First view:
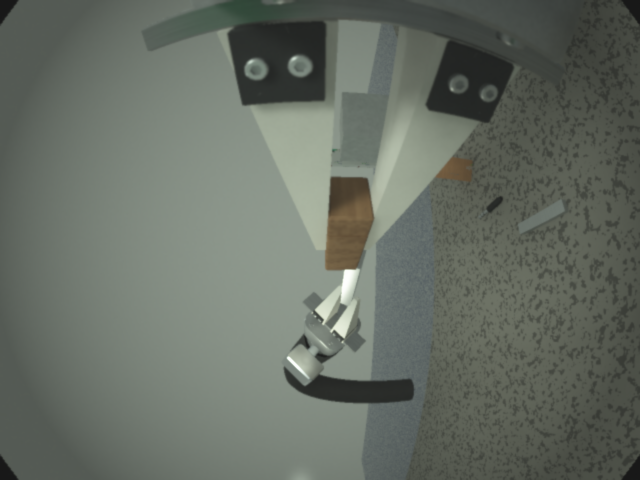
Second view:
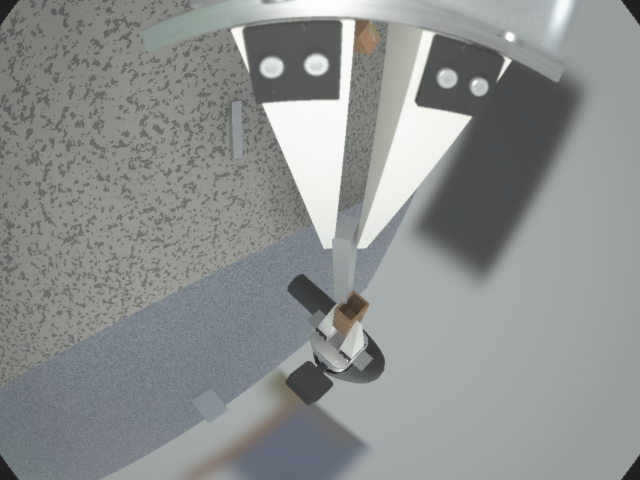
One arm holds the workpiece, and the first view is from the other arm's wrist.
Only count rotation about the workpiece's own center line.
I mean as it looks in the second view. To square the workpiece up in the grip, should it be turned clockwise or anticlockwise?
Anticlockwise
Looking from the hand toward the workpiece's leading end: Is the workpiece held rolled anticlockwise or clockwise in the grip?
Clockwise
